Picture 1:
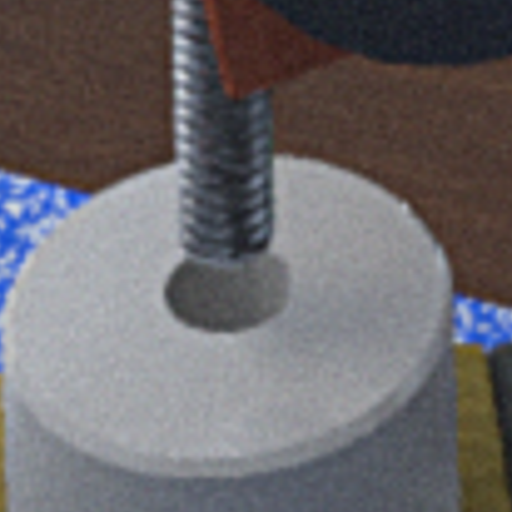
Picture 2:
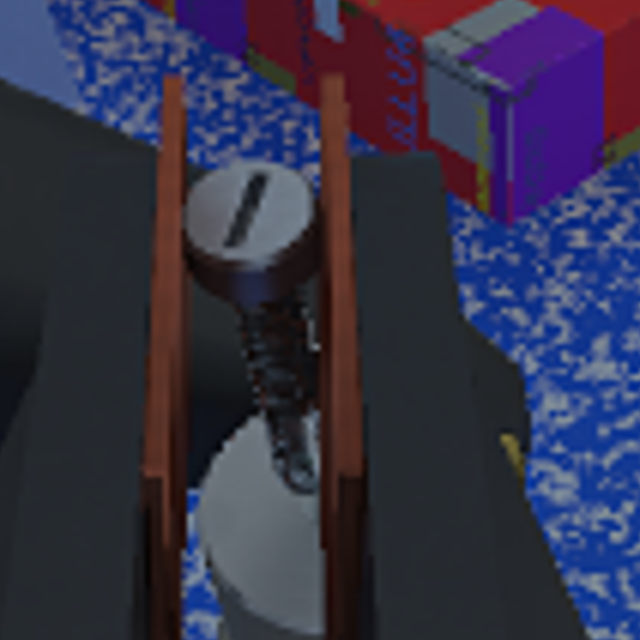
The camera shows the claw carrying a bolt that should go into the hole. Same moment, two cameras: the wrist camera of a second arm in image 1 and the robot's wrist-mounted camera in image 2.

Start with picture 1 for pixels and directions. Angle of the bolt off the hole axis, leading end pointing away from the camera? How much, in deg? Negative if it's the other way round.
0
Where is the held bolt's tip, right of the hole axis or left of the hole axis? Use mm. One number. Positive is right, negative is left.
0.0
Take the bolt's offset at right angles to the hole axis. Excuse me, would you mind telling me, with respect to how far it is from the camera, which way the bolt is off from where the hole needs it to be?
Too near the camera
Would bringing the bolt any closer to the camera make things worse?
Yes
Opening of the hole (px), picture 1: x=229, y=286
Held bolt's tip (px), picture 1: x=227, y=238
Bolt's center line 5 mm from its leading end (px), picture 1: x=224, y=117
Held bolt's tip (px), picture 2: x=309, y=469
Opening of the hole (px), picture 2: x=350, y=501
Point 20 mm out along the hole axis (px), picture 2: x=307, y=307
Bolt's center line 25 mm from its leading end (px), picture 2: x=247, y=211
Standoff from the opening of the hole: 3.4 mm
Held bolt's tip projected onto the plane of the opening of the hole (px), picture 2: x=317, y=500
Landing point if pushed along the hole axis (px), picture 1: x=230, y=320
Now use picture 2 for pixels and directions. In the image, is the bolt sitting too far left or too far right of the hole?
Left
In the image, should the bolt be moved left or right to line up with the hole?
Right
